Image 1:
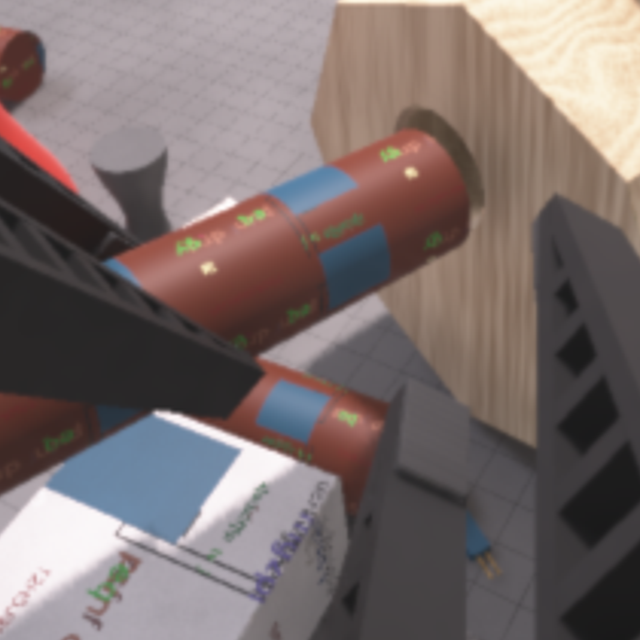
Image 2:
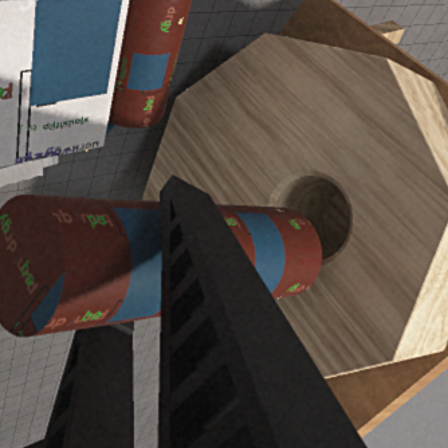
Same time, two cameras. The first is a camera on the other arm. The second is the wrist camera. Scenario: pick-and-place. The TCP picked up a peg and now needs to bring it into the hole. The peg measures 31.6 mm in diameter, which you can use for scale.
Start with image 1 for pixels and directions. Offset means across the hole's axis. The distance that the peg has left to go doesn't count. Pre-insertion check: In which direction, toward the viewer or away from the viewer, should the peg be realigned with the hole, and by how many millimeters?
Away from the viewer, 13 mm
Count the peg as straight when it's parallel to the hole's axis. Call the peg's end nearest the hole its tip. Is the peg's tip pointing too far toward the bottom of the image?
Yes
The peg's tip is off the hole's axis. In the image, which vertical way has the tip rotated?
Down
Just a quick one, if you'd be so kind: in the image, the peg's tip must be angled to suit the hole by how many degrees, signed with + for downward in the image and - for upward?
-3°
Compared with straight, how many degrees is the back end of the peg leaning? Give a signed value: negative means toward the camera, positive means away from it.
-3°
